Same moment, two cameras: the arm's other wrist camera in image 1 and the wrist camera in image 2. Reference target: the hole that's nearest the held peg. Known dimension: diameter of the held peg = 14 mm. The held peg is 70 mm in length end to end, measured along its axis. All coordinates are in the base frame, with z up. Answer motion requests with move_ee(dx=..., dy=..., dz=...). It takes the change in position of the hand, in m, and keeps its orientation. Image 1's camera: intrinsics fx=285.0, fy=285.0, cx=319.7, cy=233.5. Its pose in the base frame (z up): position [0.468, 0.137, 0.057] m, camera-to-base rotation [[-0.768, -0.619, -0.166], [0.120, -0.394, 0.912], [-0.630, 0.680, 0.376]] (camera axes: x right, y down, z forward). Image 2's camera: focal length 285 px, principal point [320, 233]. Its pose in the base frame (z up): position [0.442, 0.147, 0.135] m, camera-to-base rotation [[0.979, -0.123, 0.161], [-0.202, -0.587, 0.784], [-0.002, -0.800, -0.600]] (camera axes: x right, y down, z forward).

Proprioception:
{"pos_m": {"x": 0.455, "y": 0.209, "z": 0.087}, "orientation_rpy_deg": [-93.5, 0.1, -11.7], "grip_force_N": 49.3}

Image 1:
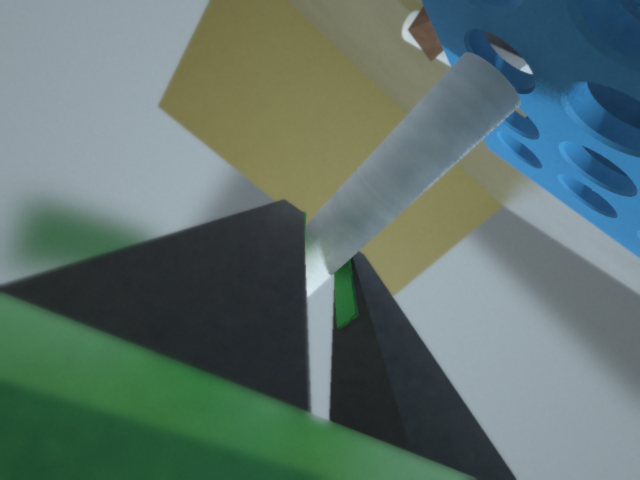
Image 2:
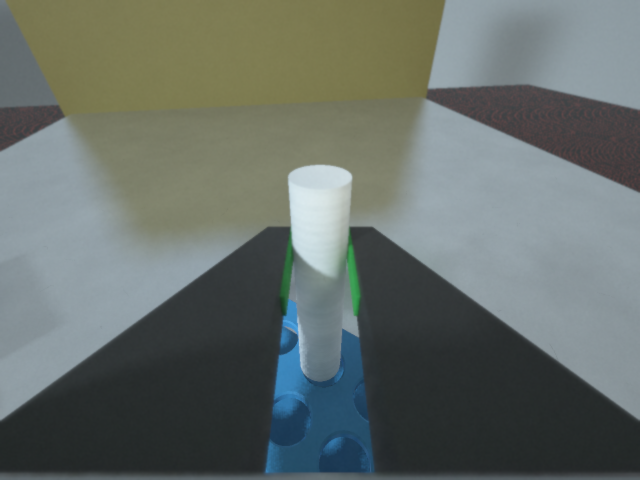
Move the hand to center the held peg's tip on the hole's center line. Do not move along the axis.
move_ee(dx=0.001, dy=0.000, dz=0.000)
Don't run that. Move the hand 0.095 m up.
move_ee(dx=0.000, dy=0.000, dz=0.095)
